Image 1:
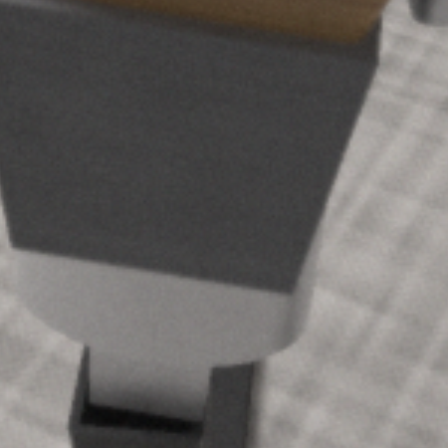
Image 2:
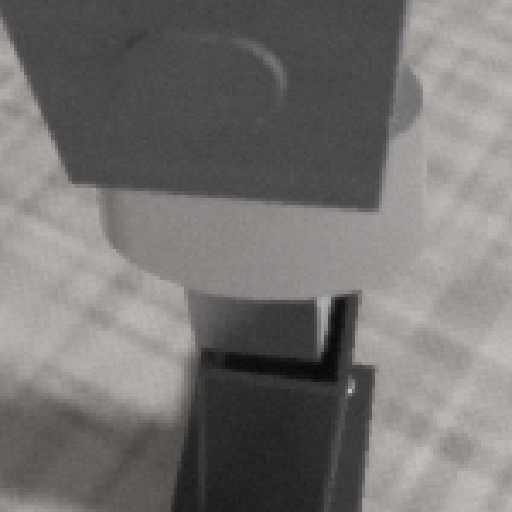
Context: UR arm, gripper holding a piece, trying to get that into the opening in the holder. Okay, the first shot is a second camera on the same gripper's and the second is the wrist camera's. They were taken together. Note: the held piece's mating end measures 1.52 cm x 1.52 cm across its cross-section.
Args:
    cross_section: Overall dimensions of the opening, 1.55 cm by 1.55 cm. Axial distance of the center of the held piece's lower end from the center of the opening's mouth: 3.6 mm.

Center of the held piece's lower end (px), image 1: [155, 369]
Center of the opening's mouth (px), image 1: [142, 383]
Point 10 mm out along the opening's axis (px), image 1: [138, 340]
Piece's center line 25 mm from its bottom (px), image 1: [166, 246]
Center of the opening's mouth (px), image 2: [281, 325]
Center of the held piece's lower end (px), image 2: [268, 306]
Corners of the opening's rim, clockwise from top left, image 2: [230, 269], [349, 285], [336, 385], [211, 368]
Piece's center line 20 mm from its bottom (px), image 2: [258, 199]
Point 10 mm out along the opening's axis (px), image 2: [286, 276]
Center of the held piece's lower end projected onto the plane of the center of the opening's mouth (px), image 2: [266, 323]
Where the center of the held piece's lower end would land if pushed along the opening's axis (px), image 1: [156, 384]
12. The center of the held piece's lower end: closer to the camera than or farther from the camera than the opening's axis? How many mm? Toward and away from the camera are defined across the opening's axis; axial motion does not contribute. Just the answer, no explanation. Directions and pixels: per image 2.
0.2 mm farther
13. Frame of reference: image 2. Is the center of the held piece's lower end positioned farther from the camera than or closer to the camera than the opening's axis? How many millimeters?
0.2 mm farther
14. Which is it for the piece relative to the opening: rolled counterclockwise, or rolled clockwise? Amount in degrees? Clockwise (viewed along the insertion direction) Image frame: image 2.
2° clockwise
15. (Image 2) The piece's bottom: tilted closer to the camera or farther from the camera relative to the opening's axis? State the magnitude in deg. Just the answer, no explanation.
1° farther
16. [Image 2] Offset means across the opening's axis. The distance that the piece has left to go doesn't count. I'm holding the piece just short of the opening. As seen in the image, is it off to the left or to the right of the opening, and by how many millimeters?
To the left, 1.9 mm
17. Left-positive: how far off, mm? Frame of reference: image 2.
1.9 mm
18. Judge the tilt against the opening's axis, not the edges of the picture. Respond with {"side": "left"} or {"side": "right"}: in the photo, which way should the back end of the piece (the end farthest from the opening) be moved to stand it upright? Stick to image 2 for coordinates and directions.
{"side": "right"}
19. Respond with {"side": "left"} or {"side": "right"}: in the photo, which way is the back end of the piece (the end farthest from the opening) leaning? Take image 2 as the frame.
{"side": "left"}
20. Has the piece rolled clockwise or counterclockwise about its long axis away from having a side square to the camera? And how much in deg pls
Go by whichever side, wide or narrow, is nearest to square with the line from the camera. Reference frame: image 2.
14° clockwise
